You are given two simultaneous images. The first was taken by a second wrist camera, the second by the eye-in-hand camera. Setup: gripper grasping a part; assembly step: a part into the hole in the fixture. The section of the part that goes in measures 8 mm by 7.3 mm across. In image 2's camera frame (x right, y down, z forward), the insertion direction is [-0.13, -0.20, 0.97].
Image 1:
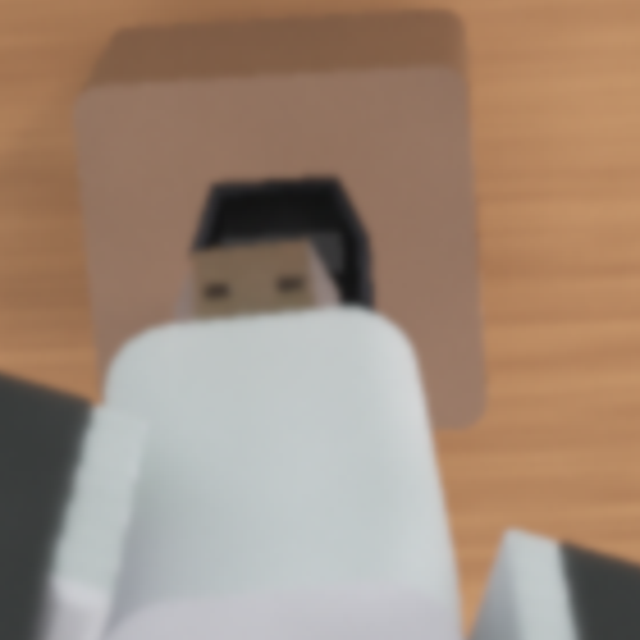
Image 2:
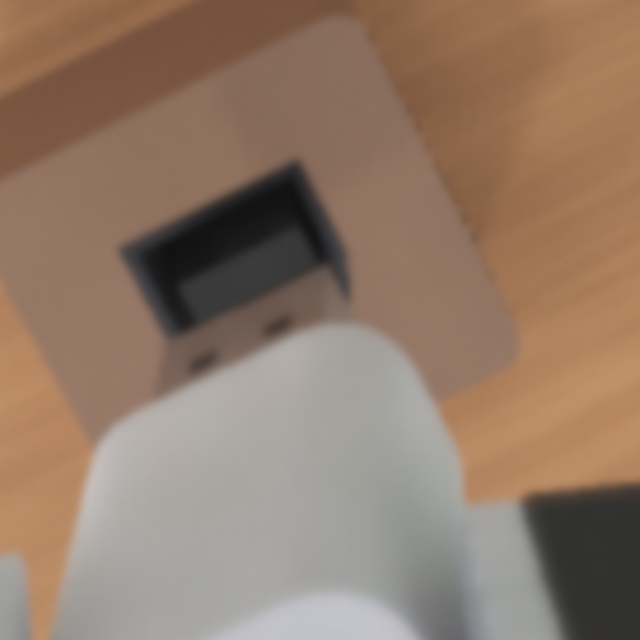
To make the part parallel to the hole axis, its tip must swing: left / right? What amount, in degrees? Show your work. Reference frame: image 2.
Tip at (283, 372)
20 mm back along its center line: (270, 553)
If it were straight, that would be at (330, 569)
The difference has a component of 55.3 px left
At about 26.9 px/mm, that's 55.3 / 26.9 = 2.1 mm
Its back end leans asin(2.1 / 20) = 6° that way, so its tip points right
Answer: Left, 6 degrees
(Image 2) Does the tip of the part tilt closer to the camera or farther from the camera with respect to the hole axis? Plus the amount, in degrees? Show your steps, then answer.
Tip at (283, 372)
20 mm back along its center line: (270, 553)
If it were straight, that would be at (330, 569)
The difference has a component of 28.2 px closer to the camera
At about 24.58 px/mm, that's 28.2 / 24.58 = 1.1 mm
Its back end leans asin(1.1 / 20) = 3° that way, so its tip points farther from the camera
Answer: Farther, 3 degrees
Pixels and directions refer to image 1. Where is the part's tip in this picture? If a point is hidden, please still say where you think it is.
(258, 313)
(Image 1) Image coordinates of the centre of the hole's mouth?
(281, 259)
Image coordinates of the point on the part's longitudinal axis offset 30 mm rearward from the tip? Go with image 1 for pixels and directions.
(276, 605)
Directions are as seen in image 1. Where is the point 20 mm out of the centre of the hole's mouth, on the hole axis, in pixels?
(255, 386)
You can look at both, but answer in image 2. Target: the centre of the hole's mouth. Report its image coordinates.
(249, 281)
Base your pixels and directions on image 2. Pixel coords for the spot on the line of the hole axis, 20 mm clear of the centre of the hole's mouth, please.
(286, 445)
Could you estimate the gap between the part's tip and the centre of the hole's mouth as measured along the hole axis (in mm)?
11.0 mm
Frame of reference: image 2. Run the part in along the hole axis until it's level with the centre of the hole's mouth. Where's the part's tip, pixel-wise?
(263, 288)
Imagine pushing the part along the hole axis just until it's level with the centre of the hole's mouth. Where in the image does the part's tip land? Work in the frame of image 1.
(272, 248)
